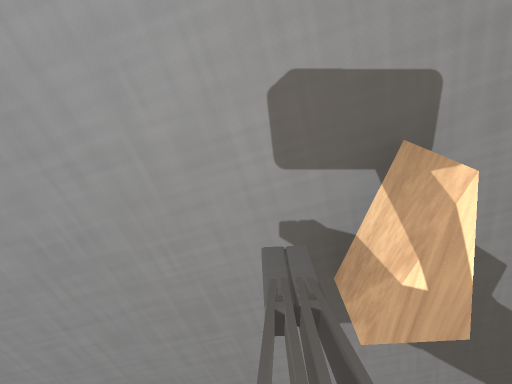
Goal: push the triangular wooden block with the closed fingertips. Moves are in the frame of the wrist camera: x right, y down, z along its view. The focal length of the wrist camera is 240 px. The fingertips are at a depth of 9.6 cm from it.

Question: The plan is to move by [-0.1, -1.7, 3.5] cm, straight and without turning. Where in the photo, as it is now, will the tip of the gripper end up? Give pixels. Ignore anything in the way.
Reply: [275, 207]

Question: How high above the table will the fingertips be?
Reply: -0.9 cm

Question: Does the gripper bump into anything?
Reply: Yes

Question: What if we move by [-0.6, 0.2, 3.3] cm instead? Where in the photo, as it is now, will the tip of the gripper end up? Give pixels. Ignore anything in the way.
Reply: [267, 243]
